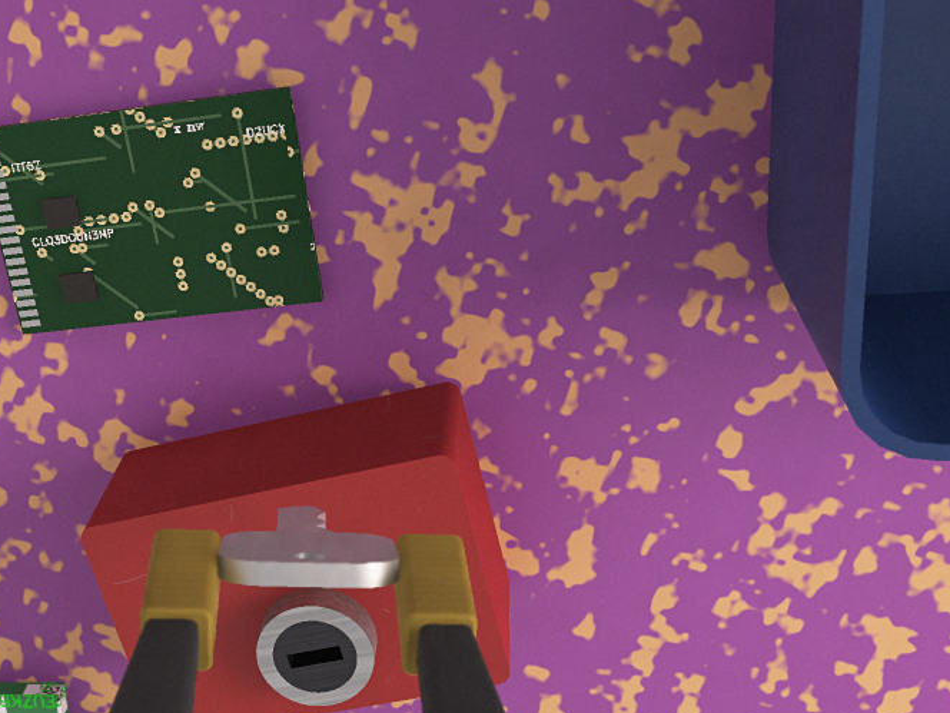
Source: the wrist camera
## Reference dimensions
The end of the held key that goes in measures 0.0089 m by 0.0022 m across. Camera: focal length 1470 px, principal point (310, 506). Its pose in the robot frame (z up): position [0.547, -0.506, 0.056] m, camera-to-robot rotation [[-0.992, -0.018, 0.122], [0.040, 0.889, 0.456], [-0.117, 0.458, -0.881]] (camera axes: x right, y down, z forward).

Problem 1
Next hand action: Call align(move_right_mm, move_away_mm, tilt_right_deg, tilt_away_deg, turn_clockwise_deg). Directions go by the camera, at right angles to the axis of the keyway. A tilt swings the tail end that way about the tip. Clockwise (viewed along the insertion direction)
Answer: align(7.0, 29.2, -3, 20, -16)

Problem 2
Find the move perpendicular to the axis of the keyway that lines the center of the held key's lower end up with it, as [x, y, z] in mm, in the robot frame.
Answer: [0.0, 30.0, 0.0]

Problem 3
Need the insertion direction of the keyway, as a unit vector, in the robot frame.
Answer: [0.00, 0.00, -1.00]

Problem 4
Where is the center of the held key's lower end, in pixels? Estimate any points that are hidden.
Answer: (305, 512)

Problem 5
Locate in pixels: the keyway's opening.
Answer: (314, 657)

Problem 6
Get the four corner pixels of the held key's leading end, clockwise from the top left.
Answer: (297, 506), (313, 506), (313, 519), (297, 519)

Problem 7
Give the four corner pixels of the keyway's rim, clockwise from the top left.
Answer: (286, 654), (339, 645), (343, 659), (290, 668)

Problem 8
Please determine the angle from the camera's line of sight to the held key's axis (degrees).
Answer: 9

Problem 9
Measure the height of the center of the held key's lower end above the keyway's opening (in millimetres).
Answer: 3.0

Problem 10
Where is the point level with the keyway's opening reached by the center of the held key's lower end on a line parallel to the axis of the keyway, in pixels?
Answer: (307, 504)

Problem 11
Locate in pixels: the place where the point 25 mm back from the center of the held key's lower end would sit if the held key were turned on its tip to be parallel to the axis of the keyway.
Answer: (285, 590)
